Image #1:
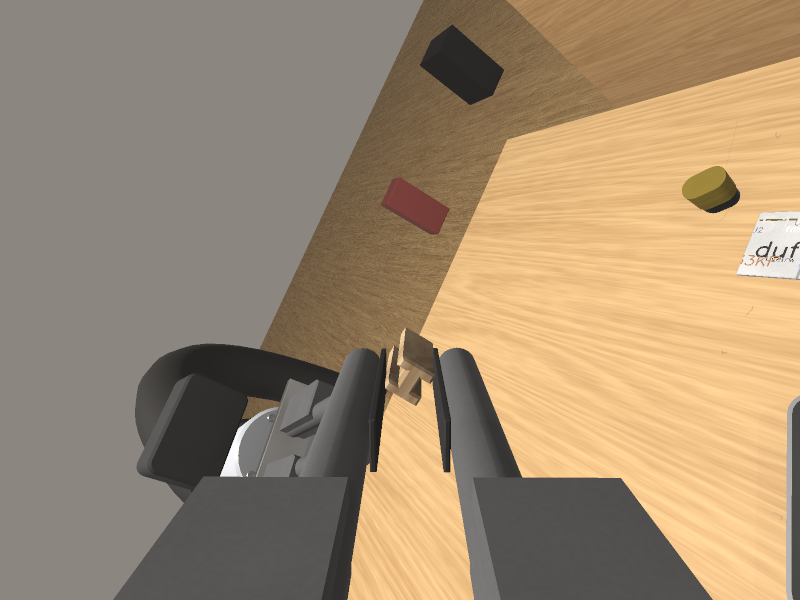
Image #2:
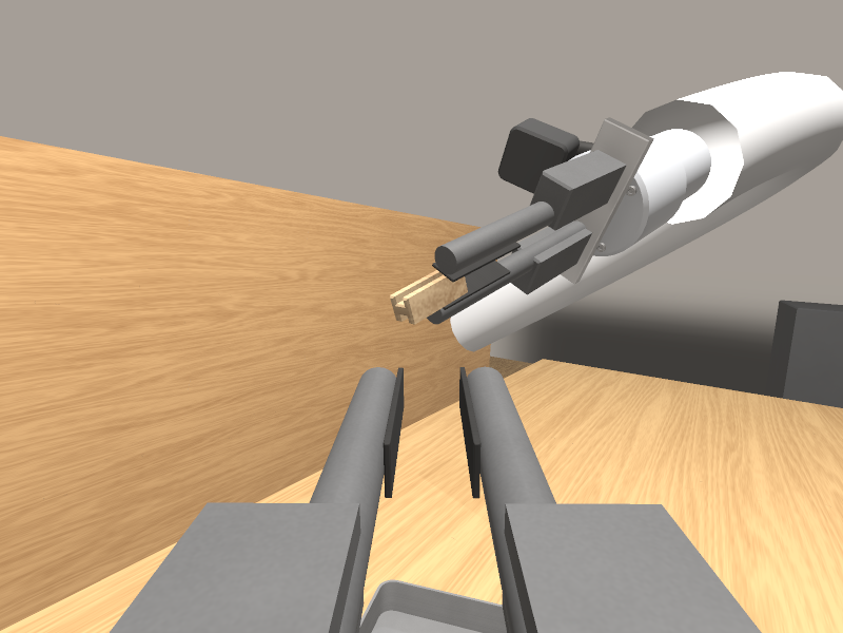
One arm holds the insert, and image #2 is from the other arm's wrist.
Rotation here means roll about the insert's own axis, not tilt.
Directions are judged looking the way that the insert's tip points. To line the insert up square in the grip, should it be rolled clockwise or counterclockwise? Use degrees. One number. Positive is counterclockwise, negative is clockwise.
31
